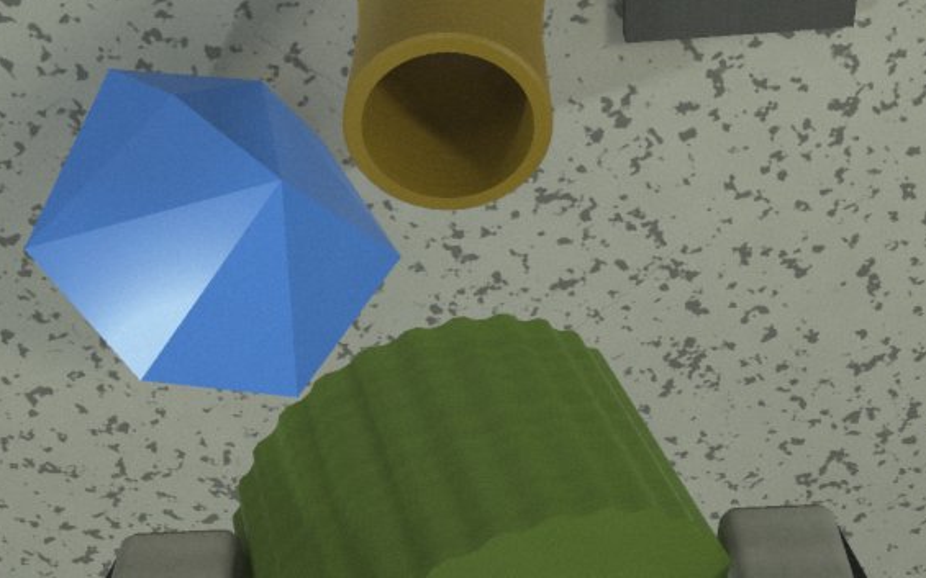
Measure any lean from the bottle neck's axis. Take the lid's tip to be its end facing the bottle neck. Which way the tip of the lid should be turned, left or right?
It should be turned to the right.
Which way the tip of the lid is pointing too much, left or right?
It points too much to the left.
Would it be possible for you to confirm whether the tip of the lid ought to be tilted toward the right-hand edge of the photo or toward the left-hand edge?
It ought to be tilted toward the right-hand edge.
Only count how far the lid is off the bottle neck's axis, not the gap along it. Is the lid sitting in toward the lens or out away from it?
out
